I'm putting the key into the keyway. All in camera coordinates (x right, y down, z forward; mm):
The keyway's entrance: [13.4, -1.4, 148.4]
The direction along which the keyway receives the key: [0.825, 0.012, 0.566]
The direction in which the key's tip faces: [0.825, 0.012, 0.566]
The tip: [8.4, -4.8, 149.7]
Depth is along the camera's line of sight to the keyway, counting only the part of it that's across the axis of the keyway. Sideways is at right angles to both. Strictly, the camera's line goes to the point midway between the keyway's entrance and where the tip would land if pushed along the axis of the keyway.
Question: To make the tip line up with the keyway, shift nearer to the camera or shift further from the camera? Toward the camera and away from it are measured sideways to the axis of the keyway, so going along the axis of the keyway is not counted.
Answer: Nearer

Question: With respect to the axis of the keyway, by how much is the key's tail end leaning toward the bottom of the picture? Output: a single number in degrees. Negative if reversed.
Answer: 0

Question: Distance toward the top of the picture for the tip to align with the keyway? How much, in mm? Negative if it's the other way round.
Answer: -3.2
